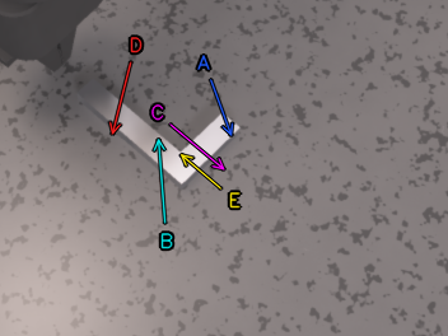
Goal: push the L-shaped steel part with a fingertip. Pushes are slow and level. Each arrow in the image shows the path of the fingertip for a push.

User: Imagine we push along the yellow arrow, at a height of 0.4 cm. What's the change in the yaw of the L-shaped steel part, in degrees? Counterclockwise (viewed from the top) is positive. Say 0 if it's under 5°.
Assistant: 0
